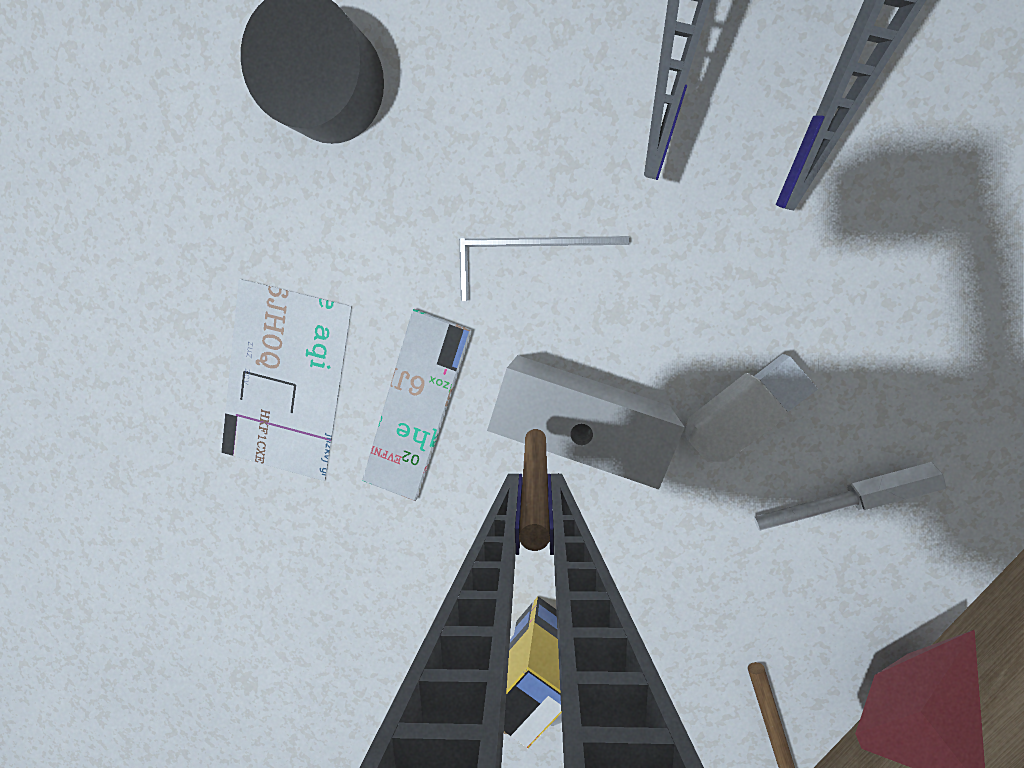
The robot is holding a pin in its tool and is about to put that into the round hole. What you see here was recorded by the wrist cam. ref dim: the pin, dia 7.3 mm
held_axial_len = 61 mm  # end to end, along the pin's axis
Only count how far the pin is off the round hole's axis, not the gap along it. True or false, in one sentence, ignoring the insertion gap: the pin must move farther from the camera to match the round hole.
True, it must move farther from the camera.
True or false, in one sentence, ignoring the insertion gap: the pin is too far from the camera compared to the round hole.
False, it is not too far from the camera.
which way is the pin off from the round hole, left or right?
left
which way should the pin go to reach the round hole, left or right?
right
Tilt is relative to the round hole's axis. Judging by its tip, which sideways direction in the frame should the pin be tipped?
Right
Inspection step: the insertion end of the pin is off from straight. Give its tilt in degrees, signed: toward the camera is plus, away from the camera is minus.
4.3°
